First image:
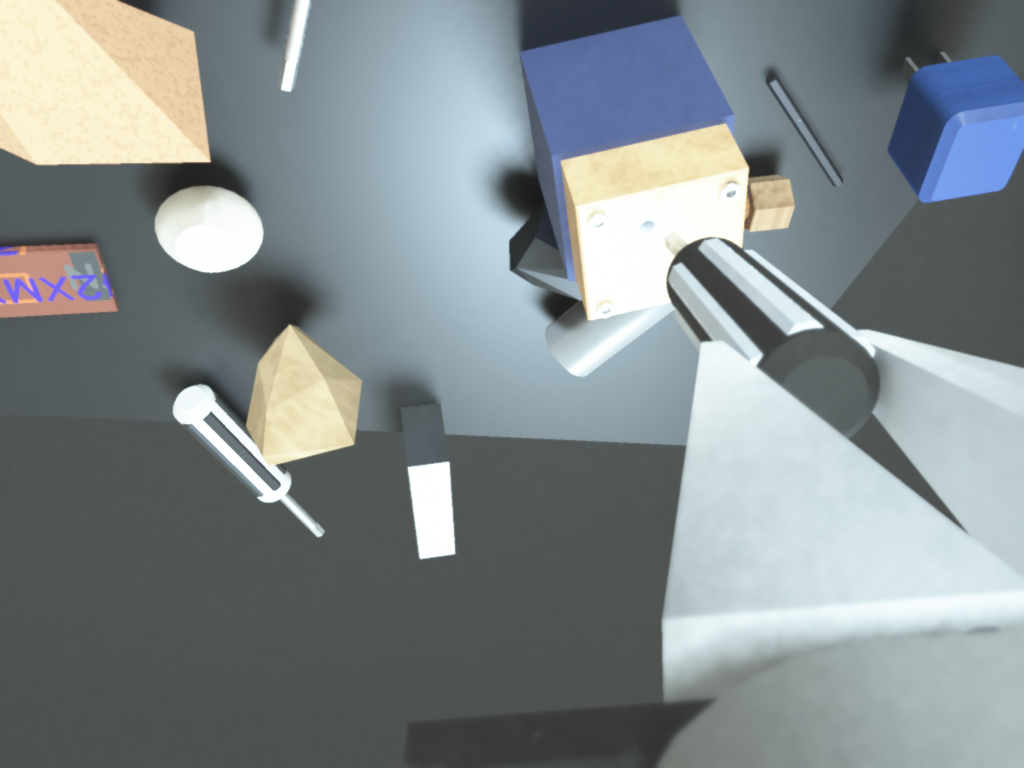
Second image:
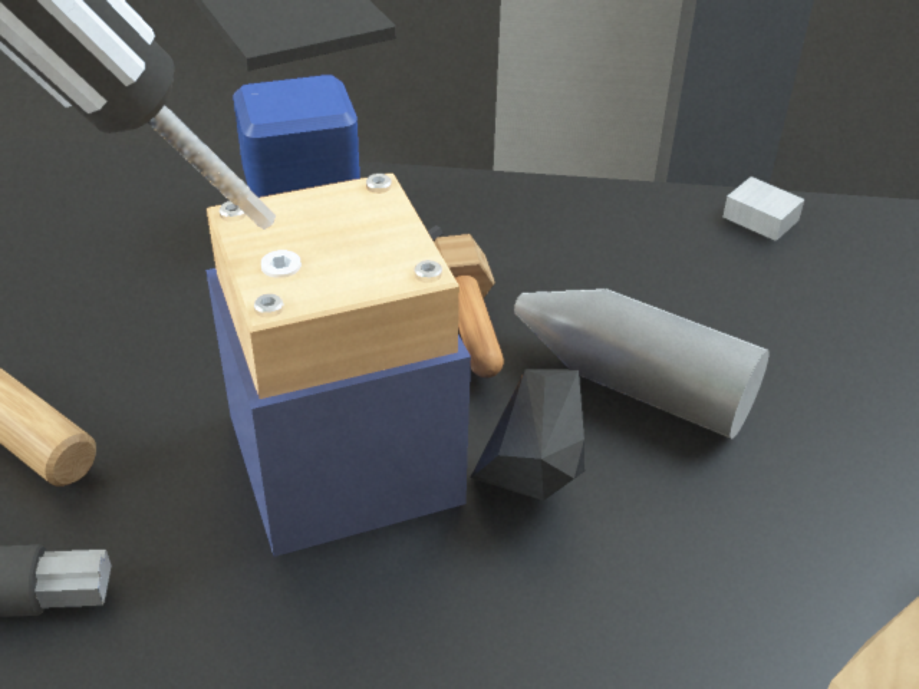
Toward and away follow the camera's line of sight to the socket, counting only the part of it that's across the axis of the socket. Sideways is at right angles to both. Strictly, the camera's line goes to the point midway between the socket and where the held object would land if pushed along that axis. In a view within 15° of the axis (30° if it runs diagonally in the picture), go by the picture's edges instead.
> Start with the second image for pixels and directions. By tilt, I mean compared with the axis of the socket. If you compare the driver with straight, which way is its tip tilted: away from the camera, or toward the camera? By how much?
Away from the camera, 9 degrees
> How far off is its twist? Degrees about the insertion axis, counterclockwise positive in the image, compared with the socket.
-7
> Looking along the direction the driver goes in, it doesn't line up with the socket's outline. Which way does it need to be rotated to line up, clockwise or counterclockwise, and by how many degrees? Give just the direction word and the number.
counterclockwise 7
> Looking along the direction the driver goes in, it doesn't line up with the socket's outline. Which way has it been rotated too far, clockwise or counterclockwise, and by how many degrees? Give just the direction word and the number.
clockwise 7
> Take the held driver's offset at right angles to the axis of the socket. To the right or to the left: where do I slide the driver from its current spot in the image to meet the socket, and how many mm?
To the right, 1.8 mm
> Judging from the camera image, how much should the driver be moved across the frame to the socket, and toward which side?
1.8 mm toward the right
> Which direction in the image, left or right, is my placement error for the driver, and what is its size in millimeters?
Left, 1.8 mm
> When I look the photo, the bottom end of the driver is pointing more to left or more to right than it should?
right
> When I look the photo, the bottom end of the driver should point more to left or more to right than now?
left
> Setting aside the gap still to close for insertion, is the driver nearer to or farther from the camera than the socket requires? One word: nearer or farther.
farther
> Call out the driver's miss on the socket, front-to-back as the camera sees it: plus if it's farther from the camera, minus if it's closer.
+4.5 mm
